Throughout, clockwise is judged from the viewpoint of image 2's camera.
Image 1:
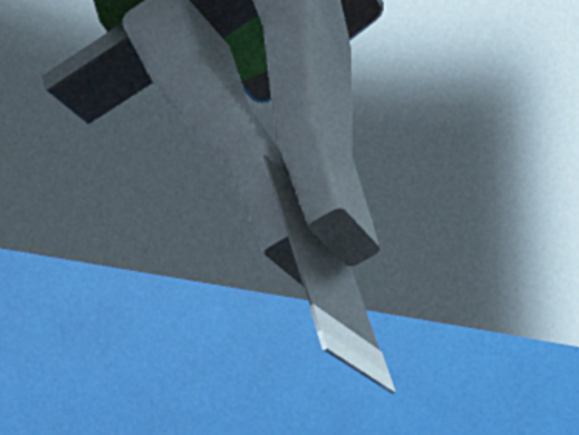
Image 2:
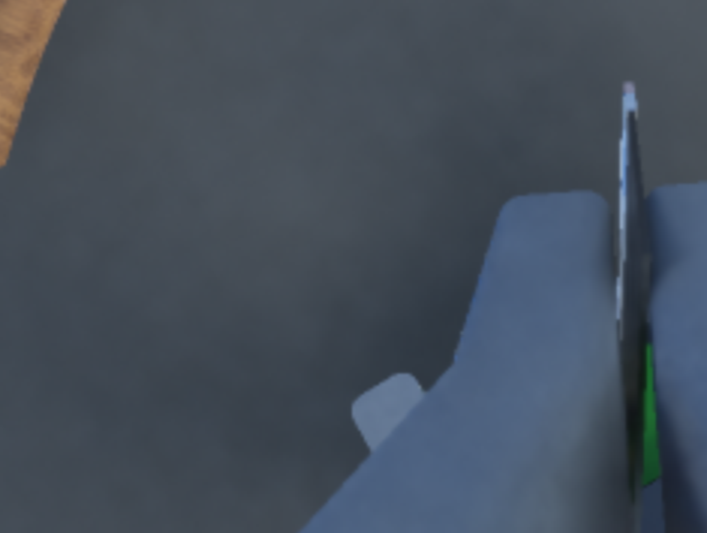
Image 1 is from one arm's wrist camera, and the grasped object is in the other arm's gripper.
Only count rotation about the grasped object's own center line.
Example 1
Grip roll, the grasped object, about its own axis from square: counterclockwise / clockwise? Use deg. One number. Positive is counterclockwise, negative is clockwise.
-5
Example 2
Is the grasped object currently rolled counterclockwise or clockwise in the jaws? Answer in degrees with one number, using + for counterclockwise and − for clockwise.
-5
